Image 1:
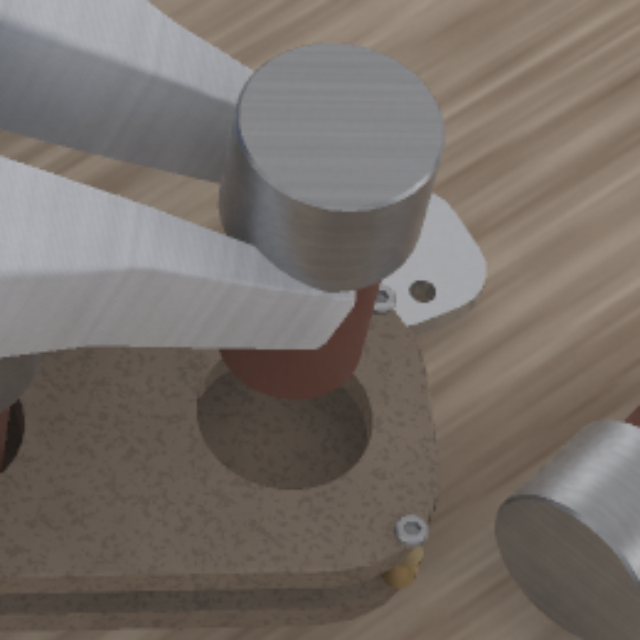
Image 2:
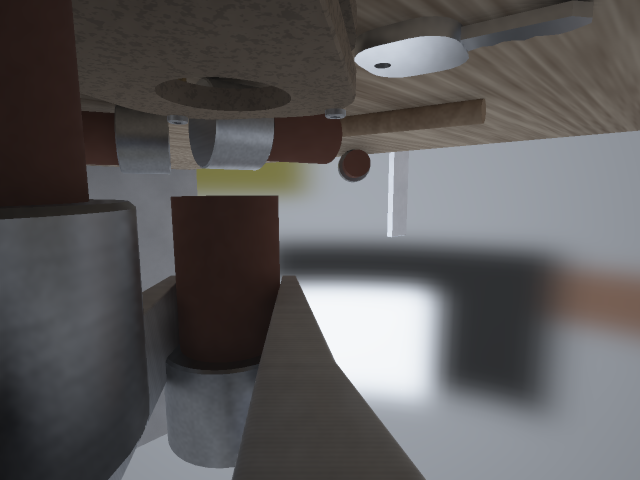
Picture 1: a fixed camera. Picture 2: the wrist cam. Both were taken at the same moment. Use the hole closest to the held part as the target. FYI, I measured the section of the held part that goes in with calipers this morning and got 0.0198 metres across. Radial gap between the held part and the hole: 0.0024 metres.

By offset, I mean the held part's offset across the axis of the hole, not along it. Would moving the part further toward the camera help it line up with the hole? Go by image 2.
No

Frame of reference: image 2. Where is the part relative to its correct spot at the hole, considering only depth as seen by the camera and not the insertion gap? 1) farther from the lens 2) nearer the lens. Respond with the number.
2
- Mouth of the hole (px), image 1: (284,414)
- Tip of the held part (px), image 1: (289,338)
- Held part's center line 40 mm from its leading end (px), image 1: (332,157)
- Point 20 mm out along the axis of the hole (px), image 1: (304,333)
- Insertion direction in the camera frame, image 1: [-0.04, 0.50, 0.86]
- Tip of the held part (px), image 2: (226,196)
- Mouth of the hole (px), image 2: (226,97)
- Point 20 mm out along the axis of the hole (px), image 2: (229,203)
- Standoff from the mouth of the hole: 18.6 mm
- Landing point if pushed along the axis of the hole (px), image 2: (222,94)
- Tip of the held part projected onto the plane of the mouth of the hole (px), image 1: (271,413)

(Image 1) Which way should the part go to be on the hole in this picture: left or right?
right

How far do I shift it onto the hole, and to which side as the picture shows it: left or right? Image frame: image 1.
1.8 mm to the right
